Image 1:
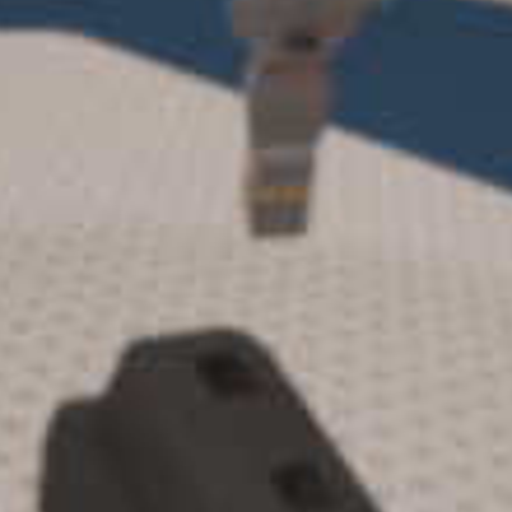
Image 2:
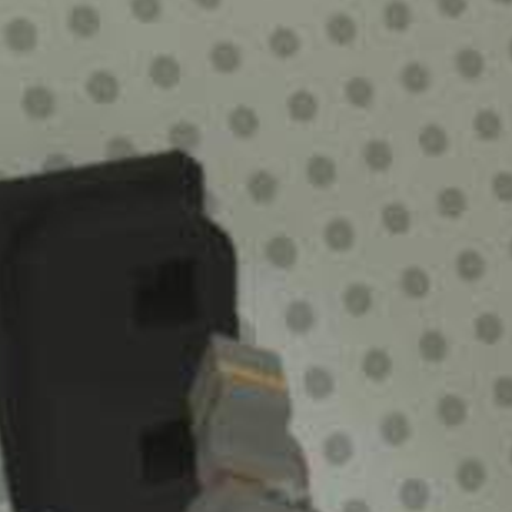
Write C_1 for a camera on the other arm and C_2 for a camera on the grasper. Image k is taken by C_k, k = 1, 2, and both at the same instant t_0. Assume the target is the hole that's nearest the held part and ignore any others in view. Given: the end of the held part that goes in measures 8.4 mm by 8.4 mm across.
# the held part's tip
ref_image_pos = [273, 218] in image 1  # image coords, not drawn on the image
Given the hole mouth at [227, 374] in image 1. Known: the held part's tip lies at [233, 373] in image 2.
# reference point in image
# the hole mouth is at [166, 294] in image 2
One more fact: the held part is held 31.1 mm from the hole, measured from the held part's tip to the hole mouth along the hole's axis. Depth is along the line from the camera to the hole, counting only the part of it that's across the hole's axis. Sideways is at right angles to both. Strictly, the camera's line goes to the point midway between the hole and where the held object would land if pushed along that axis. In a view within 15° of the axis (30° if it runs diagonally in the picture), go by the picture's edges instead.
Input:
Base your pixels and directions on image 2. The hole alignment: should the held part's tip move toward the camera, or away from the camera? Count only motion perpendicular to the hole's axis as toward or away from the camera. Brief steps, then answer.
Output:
Image 2: leading end at [233, 373], hole at [166, 294]
Image 1: leading end at [273, 218], hole at [227, 374]
Let g be the gap along the axis, d the offset away from image 2's camera, and s the offset downward in image 2
s ≈ 1.8 mm
In image 2 it looks 12.2 mm out along the axis: 0.52 g + 0.85 d - 0.01 s = 12.2
In image 1 it looks 22.9 mm out along the axis: 0.78 g + 0.02 d - 0.63 s = 22.9
Solving: g = 30.9 mm, d = -4.5 mm
Final answer: Away
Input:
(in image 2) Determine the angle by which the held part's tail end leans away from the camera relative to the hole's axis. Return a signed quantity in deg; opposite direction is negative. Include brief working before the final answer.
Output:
Leading end at [233, 373]
30 mm back along its center line: [256, 492]
If it were straight, that would be at [353, 480]
The difference has a component of 54.8 px toward the camera
At about 7.59 px/mm, that's 54.8 / 7.59 = 7.2 mm
Its tail end leans asin(7.2 / 30) = 14° that way, so its leading end points away from the camera
Final answer: -14
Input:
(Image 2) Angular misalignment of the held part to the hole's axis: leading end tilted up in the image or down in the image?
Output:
Up
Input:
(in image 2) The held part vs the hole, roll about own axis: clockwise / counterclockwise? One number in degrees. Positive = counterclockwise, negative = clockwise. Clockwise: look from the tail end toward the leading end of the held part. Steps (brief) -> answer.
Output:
Across its leading end, its midline runs from [202, 363] to [264, 382]
Matched to the hole, that would run from [200, 374] to [266, 371]
So it's rolled about 22° clockwise
Final answer: -22
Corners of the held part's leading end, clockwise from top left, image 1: [242, 199], [296, 196], [305, 237], [250, 240]
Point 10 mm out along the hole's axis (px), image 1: [251, 329]
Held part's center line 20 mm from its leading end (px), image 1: [284, 119]
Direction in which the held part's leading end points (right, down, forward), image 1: [-0.06, 0.68, 0.73]
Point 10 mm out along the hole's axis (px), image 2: [196, 321]
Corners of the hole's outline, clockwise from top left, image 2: [133, 269], [195, 257], [197, 319], [136, 332]
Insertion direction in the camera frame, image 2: [-0.40, -0.28, 0.87]
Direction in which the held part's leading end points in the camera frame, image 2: [-0.05, -0.31, 0.95]
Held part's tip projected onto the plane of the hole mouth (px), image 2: [134, 284]
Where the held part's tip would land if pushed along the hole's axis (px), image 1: [197, 367]
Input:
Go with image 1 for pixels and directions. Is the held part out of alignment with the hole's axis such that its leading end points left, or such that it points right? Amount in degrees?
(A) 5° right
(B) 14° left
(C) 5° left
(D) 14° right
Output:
D
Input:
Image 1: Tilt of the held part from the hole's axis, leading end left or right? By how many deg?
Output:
14° right
